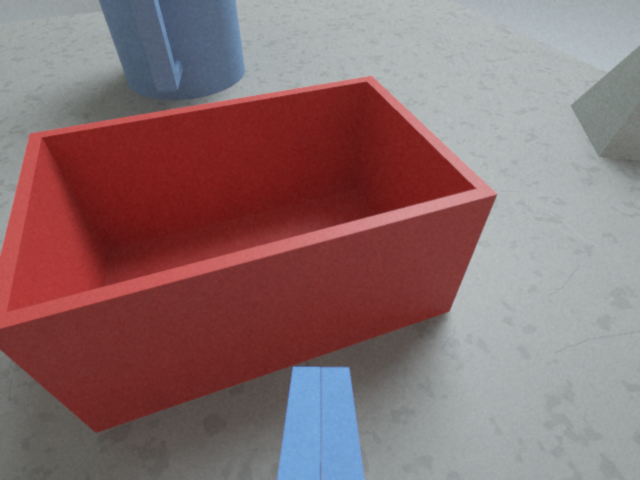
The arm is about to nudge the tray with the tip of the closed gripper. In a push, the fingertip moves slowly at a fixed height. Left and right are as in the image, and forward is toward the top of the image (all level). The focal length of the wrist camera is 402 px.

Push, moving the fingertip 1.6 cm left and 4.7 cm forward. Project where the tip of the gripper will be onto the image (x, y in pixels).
[266, 243]

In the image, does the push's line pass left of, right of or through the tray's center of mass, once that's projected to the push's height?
Through it

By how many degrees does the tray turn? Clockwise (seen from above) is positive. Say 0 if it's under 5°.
0

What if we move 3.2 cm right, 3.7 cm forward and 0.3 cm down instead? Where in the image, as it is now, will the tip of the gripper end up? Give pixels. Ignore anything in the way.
[432, 275]

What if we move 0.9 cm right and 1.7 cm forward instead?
[355, 330]

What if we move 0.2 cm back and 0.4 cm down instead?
[321, 416]

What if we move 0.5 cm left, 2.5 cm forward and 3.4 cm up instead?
[294, 205]
